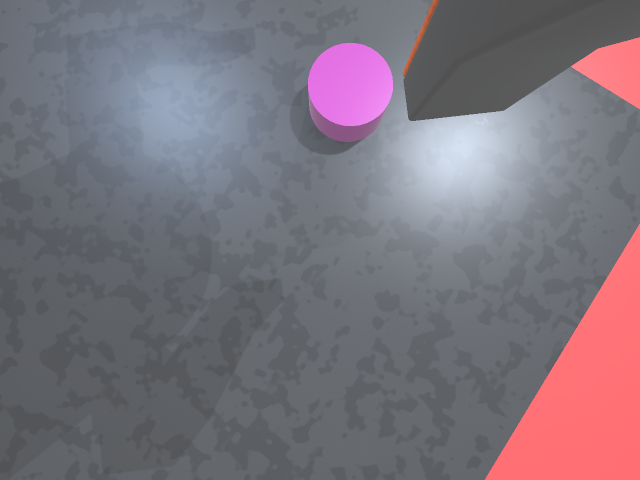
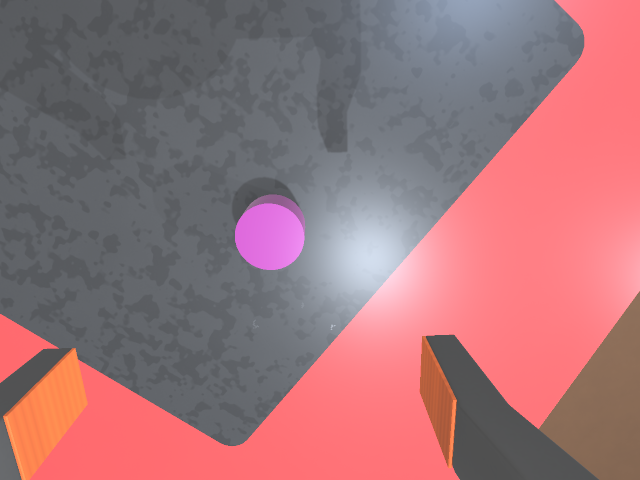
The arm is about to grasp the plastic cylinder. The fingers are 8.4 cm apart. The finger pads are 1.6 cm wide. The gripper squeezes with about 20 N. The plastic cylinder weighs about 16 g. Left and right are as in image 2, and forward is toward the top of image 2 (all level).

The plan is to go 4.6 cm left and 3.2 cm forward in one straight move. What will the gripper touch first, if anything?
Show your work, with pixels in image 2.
Path of the gripper's tip: (251, 370) to (38, 247)
Height above the table: 11.9 cm to 11.9 cm
Nothing is in the way.
Answer: Nothing
